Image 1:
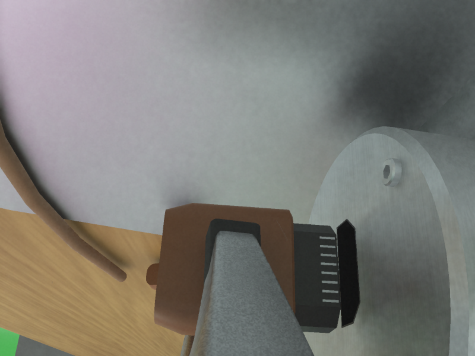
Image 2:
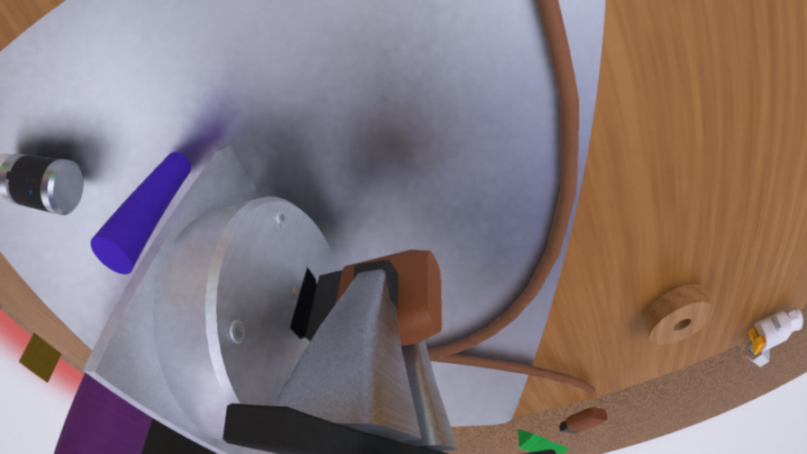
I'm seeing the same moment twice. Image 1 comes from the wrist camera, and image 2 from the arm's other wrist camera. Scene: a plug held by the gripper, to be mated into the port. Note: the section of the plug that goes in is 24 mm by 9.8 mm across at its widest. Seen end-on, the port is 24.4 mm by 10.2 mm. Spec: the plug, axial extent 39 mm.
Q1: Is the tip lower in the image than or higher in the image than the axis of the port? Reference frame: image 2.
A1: lower
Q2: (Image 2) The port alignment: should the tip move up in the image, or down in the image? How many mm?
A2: up, 3.0 mm
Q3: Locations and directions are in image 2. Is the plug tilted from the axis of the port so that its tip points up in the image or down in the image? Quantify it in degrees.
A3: down, 4°
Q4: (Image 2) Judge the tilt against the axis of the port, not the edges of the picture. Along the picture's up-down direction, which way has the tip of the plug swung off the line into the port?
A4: Downward
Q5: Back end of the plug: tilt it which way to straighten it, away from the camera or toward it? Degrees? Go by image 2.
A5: Away from the camera, 5°
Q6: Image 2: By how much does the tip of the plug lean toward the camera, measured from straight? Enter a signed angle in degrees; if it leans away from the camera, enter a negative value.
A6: -5°
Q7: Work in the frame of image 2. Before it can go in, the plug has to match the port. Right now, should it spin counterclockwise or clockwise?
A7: clockwise
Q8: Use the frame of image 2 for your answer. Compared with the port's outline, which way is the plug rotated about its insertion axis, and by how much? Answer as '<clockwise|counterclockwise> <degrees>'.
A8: counterclockwise 2
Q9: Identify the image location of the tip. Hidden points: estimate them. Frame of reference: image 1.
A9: (332, 275)
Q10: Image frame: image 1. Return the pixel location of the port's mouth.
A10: (348, 269)
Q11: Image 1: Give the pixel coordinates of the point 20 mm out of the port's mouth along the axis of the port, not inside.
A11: (266, 261)
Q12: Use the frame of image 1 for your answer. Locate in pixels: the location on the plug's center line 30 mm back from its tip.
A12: (202, 267)
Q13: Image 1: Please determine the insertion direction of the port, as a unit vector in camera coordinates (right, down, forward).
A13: [0.98, 0.12, 0.17]
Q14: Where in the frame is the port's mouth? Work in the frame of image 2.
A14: (306, 305)
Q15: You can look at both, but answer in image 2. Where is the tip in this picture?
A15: (320, 313)
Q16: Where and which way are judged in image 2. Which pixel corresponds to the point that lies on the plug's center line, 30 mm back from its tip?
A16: (404, 296)
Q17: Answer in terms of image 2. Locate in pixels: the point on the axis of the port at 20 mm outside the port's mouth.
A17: (361, 298)
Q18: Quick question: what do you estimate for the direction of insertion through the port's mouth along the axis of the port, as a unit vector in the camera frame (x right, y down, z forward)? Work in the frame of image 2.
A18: [-0.95, 0.18, 0.24]
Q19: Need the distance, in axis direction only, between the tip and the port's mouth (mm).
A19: 4.7 mm
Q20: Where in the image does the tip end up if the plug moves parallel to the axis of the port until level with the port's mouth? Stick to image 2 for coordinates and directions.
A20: (307, 314)
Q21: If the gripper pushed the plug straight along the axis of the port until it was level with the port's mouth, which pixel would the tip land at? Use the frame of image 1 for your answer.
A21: (352, 277)
